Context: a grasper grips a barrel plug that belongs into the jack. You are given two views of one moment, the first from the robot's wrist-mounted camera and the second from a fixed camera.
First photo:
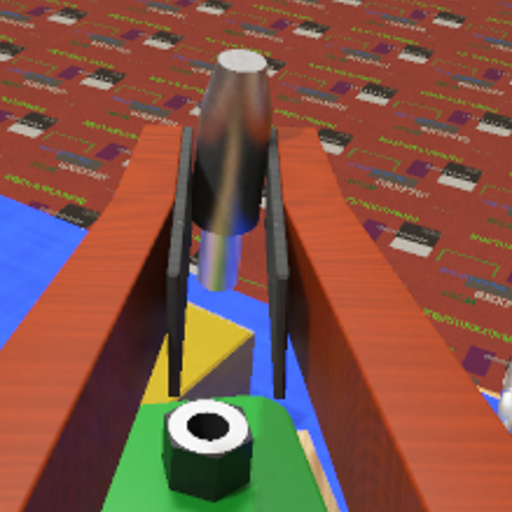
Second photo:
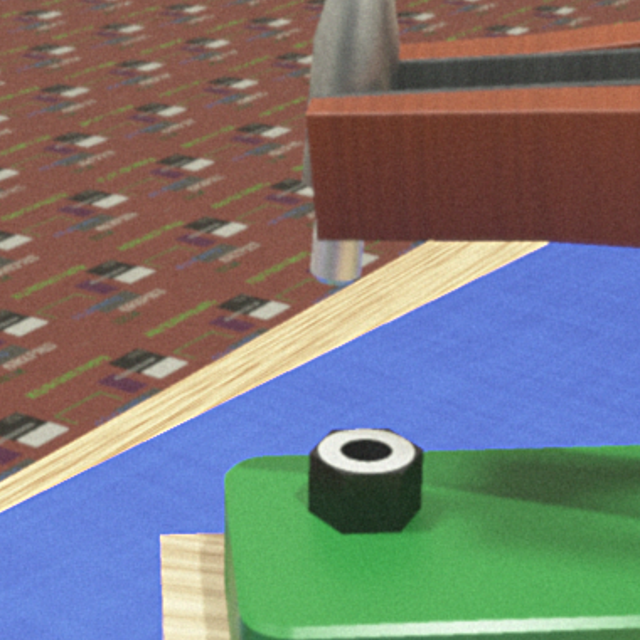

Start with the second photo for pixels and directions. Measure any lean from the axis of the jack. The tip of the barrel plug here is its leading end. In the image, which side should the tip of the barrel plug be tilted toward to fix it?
Right
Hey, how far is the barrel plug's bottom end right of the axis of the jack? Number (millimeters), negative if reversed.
-3.9
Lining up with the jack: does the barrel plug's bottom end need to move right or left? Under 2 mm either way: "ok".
right
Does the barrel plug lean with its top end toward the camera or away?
away
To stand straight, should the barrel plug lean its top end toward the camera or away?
toward
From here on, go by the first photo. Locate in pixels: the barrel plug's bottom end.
(216, 283)
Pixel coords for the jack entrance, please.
(208, 426)
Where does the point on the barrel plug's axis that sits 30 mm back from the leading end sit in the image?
(239, 86)
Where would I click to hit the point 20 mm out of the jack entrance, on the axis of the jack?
(216, 305)
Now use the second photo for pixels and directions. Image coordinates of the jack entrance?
(366, 450)
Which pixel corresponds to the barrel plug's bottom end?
(334, 279)
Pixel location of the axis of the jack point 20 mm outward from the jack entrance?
(370, 287)
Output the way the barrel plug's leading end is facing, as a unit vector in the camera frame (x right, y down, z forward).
[-0.07, 0.94, 0.34]
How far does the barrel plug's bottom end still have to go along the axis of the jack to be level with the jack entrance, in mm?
20.7 mm
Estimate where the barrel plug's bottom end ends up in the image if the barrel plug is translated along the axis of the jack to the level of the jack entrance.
(331, 448)
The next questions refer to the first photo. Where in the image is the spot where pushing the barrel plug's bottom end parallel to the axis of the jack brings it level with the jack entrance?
(208, 407)
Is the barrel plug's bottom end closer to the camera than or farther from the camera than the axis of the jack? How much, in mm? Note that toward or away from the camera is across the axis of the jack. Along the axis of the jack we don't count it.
farther, 3.9 mm
